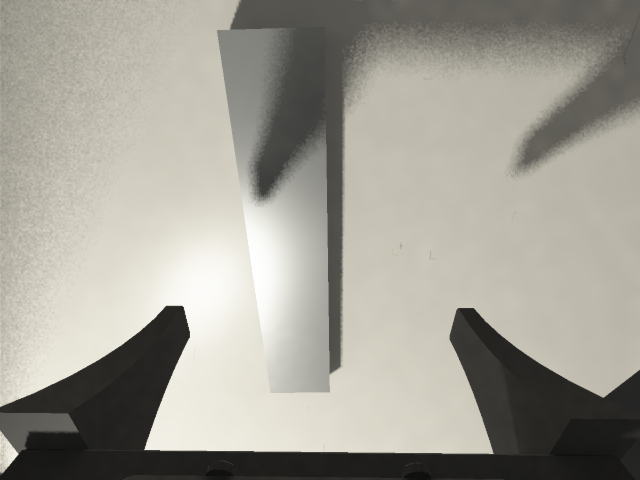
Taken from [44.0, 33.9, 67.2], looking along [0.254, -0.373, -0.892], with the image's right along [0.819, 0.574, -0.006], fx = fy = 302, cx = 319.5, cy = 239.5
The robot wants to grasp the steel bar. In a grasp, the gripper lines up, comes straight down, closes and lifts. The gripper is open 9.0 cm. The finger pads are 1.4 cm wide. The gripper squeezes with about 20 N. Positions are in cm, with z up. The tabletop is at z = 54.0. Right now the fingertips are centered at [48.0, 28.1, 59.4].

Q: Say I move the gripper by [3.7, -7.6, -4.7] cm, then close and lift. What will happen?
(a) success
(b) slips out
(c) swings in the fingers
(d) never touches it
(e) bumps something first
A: c
